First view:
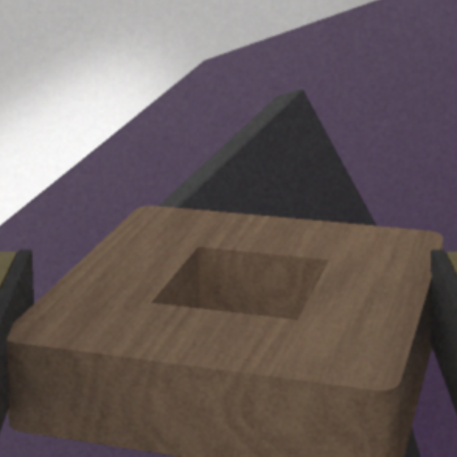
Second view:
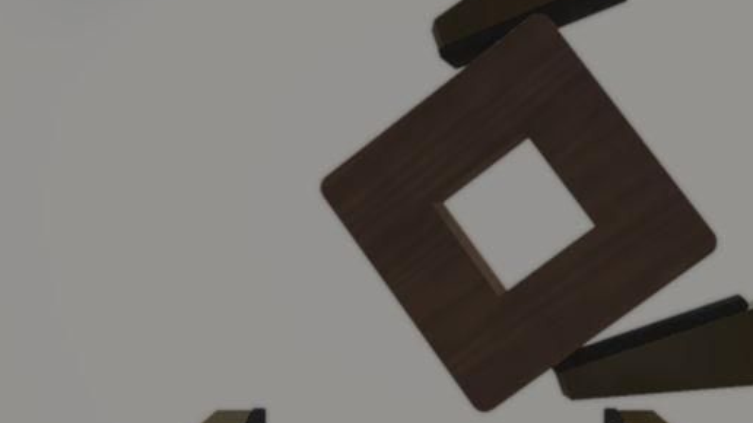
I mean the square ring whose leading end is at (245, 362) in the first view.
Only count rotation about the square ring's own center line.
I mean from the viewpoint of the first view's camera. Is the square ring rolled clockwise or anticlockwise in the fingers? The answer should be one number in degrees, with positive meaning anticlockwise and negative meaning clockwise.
-16.6

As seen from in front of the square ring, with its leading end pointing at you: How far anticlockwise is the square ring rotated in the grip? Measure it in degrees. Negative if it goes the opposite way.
+16.6
